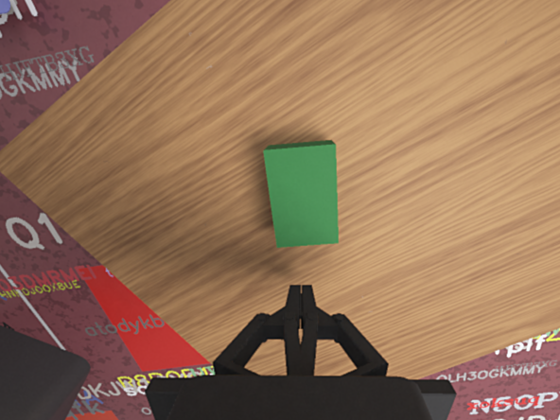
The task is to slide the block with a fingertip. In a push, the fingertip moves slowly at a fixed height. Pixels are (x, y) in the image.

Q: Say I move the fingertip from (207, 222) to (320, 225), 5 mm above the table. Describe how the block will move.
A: It slides, and turns counterclockwise by about 50° (seen from above).
